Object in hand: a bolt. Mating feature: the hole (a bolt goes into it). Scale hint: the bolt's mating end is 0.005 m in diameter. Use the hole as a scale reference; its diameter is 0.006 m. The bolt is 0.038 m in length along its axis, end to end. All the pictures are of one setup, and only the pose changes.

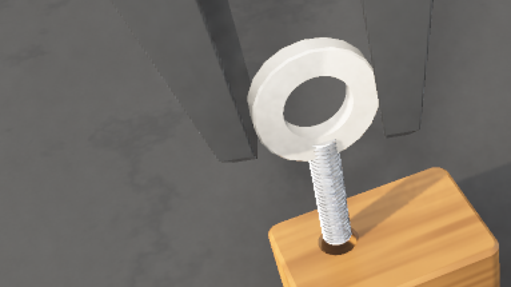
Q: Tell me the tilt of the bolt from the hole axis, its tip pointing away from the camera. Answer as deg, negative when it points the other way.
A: 0

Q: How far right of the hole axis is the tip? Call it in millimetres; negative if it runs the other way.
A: 0

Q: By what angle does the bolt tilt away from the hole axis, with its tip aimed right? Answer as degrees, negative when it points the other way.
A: -2

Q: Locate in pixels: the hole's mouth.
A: (338, 240)

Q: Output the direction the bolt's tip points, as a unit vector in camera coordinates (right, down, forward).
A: [0.04, 0.69, 0.72]

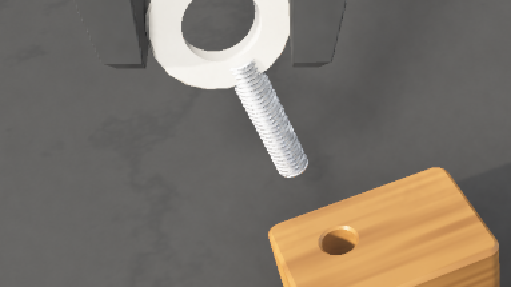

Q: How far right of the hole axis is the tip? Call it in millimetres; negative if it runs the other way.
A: -4

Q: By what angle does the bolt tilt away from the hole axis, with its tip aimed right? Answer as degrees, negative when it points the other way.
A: +10

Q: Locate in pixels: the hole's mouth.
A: (338, 240)

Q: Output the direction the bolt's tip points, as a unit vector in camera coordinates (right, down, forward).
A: [0.24, 0.64, 0.73]

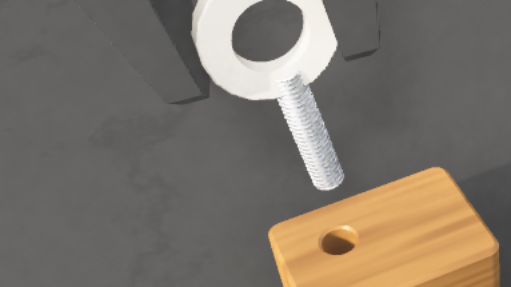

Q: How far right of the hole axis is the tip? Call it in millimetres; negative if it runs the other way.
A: +1

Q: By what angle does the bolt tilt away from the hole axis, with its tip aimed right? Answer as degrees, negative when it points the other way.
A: +8

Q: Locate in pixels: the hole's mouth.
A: (338, 240)

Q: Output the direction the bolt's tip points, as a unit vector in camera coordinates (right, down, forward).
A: [0.21, 0.66, 0.73]

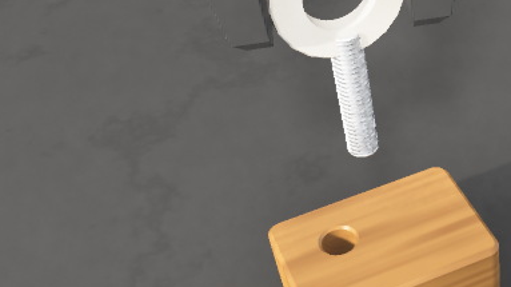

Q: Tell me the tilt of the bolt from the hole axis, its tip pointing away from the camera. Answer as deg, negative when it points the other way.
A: 0

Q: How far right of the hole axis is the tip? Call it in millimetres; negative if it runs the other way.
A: +7

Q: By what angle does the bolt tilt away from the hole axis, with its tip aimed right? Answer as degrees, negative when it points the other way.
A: 0

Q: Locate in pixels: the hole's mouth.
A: (338, 240)

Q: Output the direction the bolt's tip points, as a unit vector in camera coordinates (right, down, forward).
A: [0.07, 0.68, 0.73]

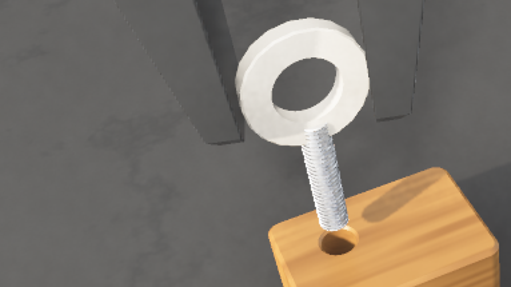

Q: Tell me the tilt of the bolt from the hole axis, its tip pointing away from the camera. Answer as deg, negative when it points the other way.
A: 0

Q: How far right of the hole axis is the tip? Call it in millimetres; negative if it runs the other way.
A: 0

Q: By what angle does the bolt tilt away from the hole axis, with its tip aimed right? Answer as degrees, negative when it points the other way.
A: 0

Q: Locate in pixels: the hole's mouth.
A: (338, 240)

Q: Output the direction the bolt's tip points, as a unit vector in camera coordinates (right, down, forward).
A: [0.08, 0.68, 0.73]

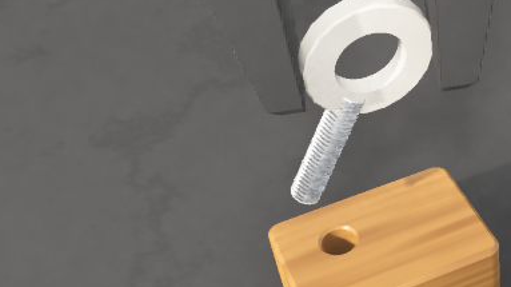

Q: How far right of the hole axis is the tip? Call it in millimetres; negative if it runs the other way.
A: -4

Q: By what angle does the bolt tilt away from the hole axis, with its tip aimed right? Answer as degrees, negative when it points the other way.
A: -28

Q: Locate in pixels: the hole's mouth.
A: (338, 240)

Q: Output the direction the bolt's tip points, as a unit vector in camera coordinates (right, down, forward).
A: [-0.40, 0.66, 0.64]

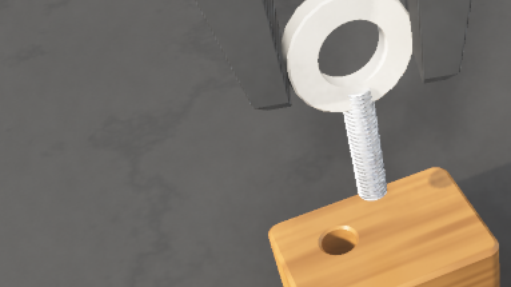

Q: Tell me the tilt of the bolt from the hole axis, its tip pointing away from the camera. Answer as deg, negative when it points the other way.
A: 0

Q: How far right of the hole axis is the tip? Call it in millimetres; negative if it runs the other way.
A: +7

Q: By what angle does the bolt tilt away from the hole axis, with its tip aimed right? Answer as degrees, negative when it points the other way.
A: 0

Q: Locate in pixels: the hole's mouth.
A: (338, 240)

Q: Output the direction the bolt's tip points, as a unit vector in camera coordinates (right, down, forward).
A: [0.08, 0.68, 0.73]

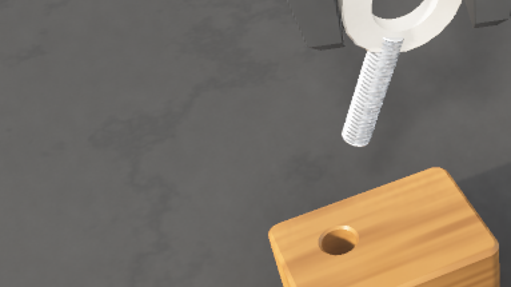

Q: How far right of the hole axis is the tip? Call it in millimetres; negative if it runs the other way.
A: +6

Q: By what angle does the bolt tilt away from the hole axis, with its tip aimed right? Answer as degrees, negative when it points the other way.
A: -21

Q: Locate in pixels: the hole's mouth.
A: (338, 240)

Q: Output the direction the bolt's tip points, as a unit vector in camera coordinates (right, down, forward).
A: [-0.30, 0.66, 0.69]
